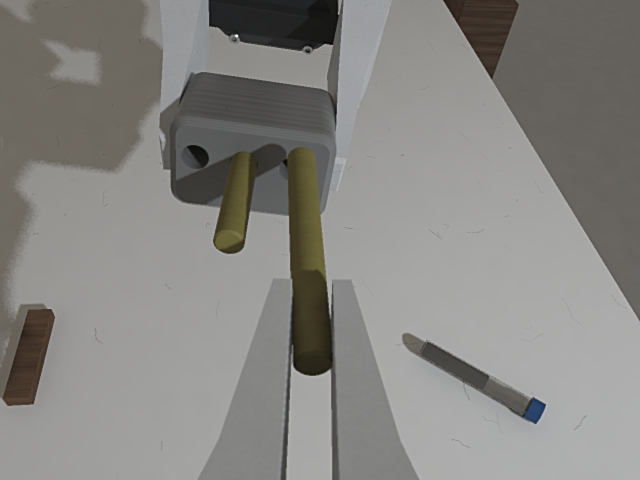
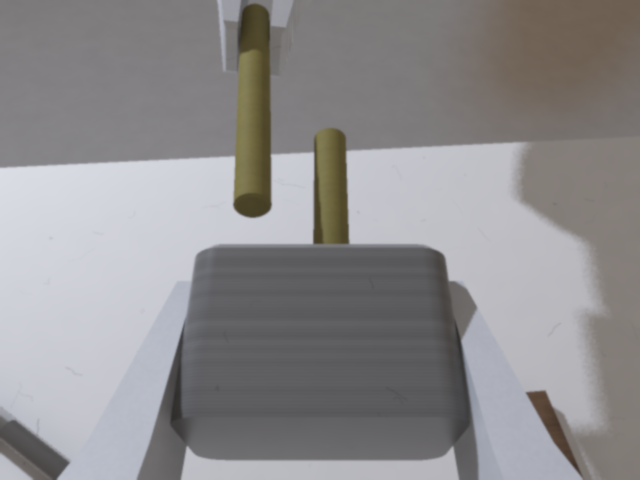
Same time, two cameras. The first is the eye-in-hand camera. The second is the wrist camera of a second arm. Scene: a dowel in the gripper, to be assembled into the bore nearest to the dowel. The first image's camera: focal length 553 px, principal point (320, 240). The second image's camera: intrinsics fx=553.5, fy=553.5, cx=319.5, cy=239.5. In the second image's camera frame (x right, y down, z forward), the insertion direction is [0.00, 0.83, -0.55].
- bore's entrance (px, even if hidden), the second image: (262, 270)
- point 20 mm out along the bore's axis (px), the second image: (266, 201)
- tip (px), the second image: (252, 207)
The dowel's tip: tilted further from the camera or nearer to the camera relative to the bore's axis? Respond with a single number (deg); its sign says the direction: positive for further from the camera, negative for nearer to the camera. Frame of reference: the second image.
-3
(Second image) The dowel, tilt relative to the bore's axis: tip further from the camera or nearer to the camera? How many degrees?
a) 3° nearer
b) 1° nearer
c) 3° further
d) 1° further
a
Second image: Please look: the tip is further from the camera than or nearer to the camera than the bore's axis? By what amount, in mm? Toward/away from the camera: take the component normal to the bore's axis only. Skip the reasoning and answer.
10.5 mm nearer
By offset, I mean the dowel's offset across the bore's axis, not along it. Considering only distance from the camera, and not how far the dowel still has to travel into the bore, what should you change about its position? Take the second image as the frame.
Move it farther from the camera
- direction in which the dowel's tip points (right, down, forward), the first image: [-0.06, -0.67, 0.74]
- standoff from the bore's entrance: 9.9 mm
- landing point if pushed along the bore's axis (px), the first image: (301, 142)
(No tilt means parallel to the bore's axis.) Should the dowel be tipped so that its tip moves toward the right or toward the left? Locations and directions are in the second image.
Its tip should move toward the left.
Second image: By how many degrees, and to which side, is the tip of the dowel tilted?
3° to the right
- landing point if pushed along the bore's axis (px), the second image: (249, 244)
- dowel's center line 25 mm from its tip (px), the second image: (253, 131)
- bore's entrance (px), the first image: (292, 169)
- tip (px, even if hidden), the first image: (301, 157)
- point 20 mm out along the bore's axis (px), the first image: (290, 204)
